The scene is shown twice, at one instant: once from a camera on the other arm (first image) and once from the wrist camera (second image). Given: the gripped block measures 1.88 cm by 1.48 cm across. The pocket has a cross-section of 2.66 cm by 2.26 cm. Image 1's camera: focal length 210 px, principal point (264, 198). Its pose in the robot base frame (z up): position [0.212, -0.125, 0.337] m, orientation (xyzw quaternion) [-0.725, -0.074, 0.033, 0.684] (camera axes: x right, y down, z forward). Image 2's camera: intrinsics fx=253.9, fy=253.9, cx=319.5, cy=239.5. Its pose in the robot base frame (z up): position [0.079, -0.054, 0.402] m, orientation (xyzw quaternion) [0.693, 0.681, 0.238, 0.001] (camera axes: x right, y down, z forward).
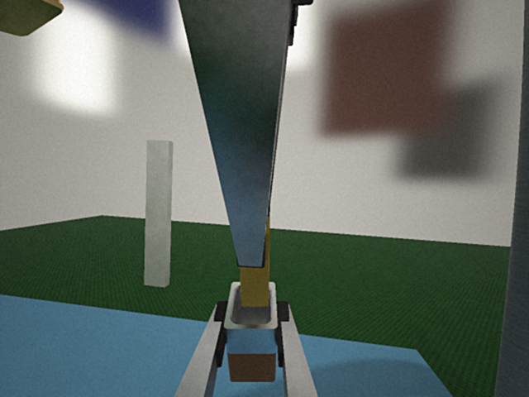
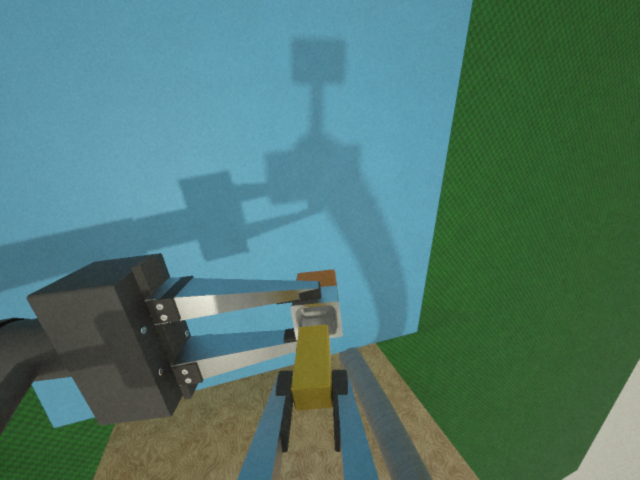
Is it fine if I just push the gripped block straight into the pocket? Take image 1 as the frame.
Yes. It's lined up and straight, so push it straight in.

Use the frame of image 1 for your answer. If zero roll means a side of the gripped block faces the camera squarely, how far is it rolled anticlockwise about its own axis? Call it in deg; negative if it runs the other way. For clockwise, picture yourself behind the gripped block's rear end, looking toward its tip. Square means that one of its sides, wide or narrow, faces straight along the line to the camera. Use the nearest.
-3
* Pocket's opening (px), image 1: (252, 302)
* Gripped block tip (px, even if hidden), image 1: (255, 293)
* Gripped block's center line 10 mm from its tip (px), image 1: (255, 279)
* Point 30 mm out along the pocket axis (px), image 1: (250, 262)
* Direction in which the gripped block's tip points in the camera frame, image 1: [0.00, 0.92, 0.39]
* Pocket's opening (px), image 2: (317, 321)
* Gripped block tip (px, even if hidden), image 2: (314, 334)
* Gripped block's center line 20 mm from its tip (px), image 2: (313, 358)
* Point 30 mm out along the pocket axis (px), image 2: (316, 355)
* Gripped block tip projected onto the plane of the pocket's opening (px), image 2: (314, 324)
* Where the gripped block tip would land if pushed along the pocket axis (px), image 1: (255, 305)
